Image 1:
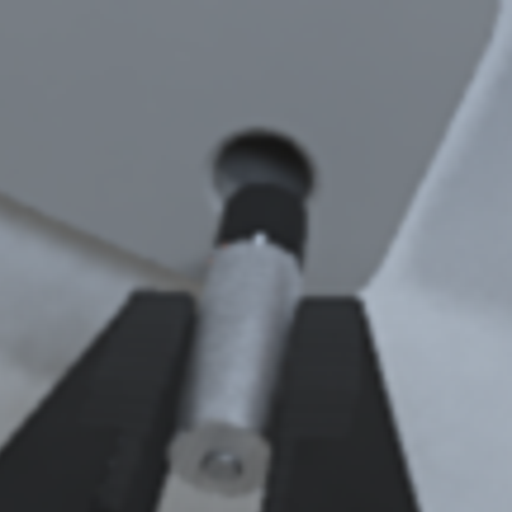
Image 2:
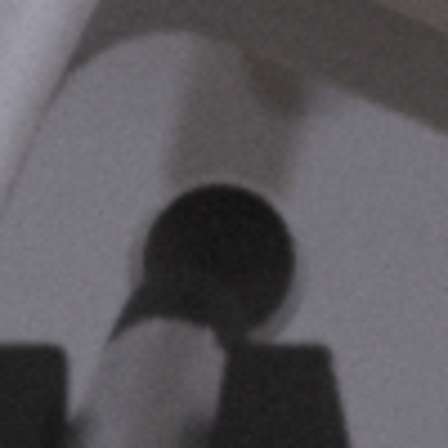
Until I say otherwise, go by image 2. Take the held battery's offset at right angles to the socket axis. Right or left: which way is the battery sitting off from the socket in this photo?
left

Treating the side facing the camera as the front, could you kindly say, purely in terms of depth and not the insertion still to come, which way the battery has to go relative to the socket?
Toward the front

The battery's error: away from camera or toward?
Away from the camera.

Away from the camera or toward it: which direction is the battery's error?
Away from the camera.

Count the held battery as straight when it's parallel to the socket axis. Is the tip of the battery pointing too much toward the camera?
No

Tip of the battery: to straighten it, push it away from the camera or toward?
Toward

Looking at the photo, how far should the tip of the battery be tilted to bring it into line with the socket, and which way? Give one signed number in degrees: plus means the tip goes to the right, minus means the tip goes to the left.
-2°

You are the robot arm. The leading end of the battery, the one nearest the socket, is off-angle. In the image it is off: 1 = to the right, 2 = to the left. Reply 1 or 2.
1
